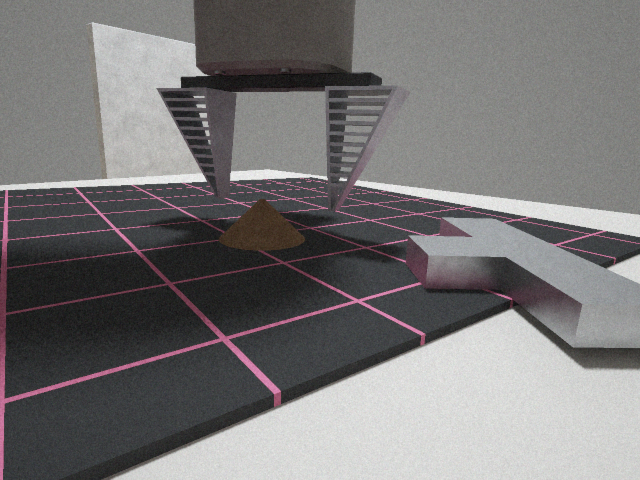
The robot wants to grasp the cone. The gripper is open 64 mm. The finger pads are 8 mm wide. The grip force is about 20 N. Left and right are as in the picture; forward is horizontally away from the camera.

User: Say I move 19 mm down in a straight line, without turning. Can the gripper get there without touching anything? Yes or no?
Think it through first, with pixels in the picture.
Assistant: Path of the gripper's tip: (274, 203) to (274, 238)
Height above the table: 12 mm to -7 mm
After 13 mm, a finger hits the table at (335, 233).
Answer: No
